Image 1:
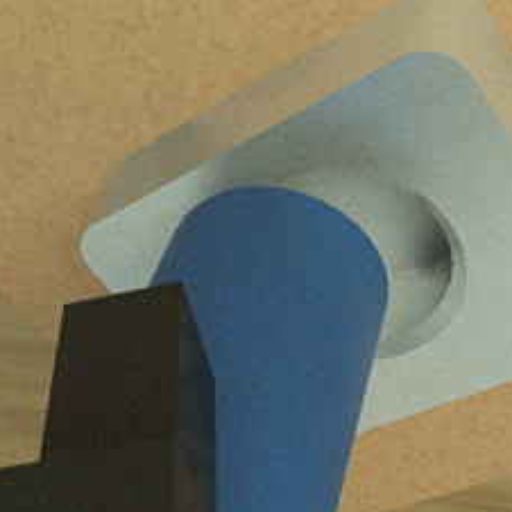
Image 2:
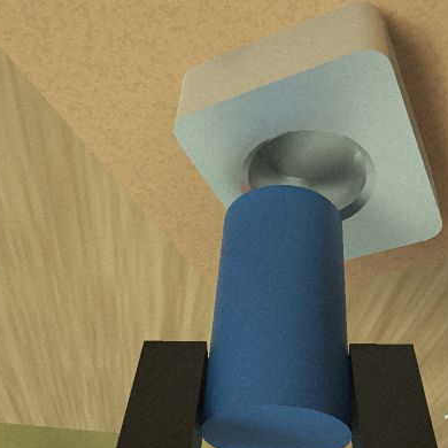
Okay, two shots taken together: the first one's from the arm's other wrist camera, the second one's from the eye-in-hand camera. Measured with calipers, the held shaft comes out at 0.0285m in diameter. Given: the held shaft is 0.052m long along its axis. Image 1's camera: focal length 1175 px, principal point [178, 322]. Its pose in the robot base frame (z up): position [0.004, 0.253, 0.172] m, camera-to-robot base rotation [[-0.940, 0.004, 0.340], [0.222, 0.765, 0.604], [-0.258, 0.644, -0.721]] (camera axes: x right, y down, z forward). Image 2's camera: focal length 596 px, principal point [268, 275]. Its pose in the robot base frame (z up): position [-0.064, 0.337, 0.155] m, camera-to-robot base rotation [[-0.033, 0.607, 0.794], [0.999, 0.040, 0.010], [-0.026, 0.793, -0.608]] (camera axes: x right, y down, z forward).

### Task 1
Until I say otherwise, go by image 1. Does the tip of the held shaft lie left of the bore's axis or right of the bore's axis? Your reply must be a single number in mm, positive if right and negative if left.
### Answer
-7.5
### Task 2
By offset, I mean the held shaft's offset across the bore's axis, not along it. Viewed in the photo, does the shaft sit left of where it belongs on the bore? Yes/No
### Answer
Yes
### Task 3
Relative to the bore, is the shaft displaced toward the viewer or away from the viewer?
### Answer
Toward the viewer
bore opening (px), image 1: [339, 269]
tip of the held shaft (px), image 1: [275, 280]
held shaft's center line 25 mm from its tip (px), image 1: [226, 416]
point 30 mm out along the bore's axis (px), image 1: [298, 428]
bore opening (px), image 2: [307, 183]
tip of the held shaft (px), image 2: [282, 226]
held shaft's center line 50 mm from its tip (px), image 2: [276, 424]
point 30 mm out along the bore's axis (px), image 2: [309, 281]
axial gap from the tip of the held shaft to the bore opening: 9.3 mm
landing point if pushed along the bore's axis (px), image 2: [283, 199]
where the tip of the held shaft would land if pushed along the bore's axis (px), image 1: [289, 237]
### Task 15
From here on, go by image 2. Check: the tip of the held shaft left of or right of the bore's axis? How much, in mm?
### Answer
left, 5.9 mm
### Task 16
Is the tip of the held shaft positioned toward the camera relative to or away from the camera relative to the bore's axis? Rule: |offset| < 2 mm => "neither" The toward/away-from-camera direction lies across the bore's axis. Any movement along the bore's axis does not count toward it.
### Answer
away
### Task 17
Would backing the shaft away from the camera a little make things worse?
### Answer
Yes
